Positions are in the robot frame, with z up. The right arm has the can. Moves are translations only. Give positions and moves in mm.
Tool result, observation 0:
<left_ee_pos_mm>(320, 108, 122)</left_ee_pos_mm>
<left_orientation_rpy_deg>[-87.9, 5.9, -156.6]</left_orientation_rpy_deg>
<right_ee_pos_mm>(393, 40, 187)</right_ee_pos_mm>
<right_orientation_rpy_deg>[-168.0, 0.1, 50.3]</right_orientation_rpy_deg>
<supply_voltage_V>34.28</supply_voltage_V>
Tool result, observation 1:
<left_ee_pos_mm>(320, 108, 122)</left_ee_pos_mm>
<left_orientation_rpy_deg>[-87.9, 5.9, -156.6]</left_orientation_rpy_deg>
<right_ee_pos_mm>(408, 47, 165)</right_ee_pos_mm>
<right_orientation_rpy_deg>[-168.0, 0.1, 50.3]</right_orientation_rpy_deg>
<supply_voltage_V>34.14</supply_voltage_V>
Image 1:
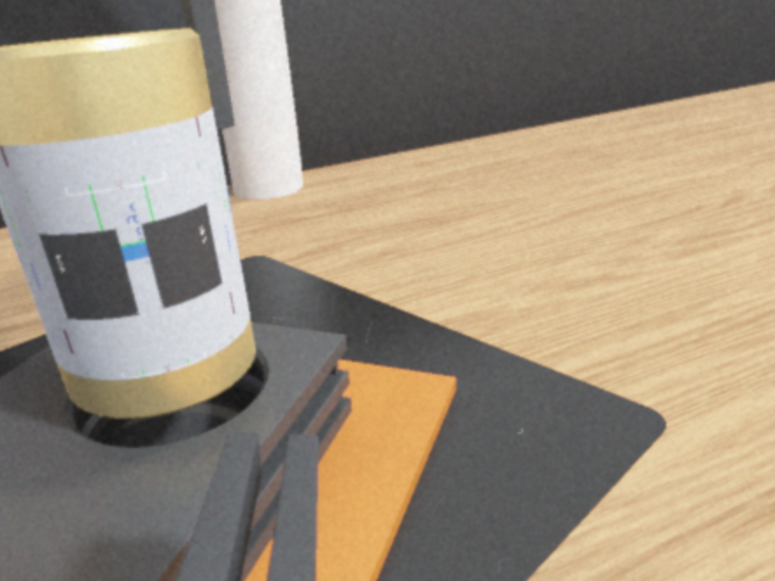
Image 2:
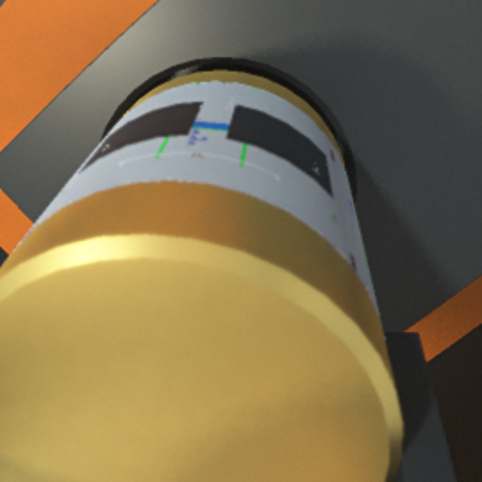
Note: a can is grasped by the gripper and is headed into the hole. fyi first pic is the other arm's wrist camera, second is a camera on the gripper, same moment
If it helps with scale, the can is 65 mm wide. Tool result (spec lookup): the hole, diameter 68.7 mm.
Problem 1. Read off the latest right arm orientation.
[-168.0, 0.1, 50.3]

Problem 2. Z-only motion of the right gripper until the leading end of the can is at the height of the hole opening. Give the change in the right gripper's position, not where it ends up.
(0, 0, -8)
